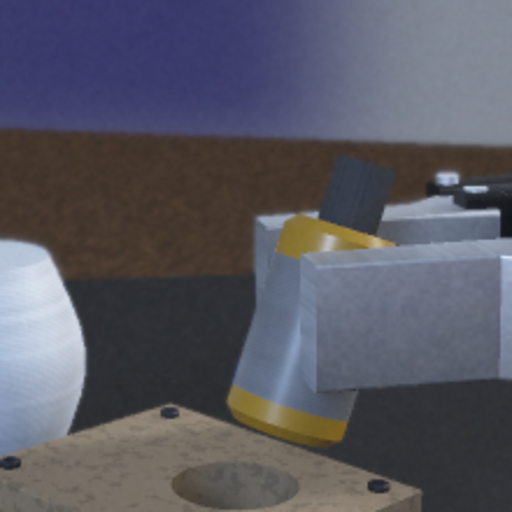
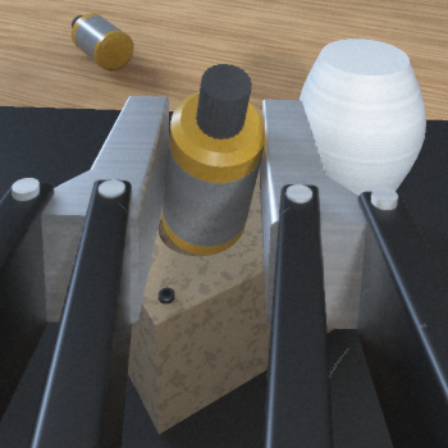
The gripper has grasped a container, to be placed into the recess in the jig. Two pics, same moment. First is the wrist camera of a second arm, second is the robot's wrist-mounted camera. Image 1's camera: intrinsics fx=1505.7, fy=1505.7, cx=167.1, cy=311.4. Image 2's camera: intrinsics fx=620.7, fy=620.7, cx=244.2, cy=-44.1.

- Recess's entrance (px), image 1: (235, 484)
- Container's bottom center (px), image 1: (280, 430)
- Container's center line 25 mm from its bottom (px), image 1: (323, 298)
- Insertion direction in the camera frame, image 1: [0.00, 0.96, 0.27]
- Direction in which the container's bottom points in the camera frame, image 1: [-0.30, 0.95, 0.08]
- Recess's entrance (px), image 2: (200, 225)
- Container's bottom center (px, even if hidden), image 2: (203, 218)
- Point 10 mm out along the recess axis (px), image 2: (200, 194)
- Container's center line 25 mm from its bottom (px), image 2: (214, 157)
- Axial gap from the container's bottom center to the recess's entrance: 9.2 mm
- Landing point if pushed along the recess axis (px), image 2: (203, 248)
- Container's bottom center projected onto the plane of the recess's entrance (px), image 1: (279, 478)

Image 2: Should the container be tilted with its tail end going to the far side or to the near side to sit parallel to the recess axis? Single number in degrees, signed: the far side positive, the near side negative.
+19

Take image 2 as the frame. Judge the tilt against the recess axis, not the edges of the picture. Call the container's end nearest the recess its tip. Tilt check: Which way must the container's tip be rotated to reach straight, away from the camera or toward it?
The tip must be rotated 19° toward the camera.

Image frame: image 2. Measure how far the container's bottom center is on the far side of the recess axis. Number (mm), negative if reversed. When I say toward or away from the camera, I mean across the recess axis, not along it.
-8.7

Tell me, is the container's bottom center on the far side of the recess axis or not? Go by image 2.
No

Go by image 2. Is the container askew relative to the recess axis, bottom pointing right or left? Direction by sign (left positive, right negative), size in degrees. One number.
+6

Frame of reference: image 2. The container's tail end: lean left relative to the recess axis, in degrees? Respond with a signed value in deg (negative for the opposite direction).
-6

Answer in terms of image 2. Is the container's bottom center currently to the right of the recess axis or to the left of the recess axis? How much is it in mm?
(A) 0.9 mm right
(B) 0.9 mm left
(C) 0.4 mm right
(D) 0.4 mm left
A

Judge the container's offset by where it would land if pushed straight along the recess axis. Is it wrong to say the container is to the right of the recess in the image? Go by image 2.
No
